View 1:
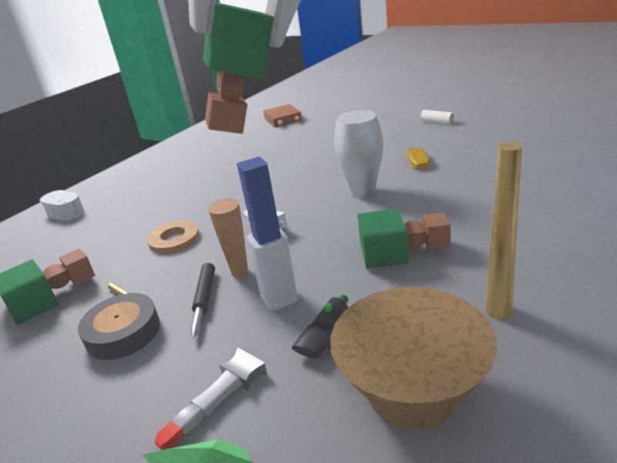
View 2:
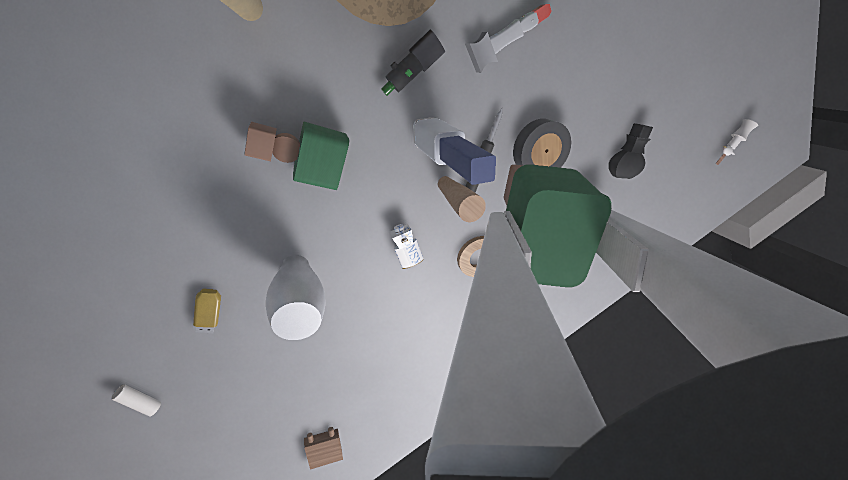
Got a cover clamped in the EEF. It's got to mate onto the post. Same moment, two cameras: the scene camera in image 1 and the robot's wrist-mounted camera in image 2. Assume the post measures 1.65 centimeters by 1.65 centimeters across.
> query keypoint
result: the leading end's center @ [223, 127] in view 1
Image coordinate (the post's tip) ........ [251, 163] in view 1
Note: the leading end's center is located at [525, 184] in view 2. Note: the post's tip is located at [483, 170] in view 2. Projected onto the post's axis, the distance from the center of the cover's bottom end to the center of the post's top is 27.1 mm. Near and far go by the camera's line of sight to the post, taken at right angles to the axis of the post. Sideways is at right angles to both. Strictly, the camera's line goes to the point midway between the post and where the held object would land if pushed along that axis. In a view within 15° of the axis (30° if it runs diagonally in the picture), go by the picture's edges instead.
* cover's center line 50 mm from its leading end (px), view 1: [236, 40]
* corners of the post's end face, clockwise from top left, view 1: [235, 163], [259, 156], [268, 164], [243, 171]
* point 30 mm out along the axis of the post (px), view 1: [242, 118]
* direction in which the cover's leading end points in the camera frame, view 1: [-0.21, 0.90, 0.39]
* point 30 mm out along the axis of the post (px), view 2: [508, 187]
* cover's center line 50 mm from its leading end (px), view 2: [547, 223]
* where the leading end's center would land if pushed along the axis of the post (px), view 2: [501, 169]
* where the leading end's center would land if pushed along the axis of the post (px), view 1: [233, 168]
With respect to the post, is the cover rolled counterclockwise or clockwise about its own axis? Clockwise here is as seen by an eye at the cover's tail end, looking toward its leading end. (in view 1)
clockwise
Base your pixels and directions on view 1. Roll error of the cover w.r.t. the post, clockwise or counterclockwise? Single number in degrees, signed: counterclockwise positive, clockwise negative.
-8
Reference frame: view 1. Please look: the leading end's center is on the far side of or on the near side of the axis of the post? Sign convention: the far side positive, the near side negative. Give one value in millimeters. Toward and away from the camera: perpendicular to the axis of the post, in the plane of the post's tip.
-1.6
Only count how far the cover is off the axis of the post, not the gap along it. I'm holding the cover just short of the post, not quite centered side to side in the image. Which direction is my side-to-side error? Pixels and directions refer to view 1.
Leftward.
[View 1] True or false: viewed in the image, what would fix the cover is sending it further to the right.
True
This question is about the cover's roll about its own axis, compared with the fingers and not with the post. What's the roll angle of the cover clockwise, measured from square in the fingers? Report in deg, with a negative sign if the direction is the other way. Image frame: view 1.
8
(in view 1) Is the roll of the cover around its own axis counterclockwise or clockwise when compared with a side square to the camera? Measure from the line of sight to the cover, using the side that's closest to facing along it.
counterclockwise
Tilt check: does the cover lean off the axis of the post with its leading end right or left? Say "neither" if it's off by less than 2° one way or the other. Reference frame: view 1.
left
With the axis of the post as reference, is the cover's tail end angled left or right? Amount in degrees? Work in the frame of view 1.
right, 21°
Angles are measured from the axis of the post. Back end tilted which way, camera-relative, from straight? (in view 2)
Toward the camera.
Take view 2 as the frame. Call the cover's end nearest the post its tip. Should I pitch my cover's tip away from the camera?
No.
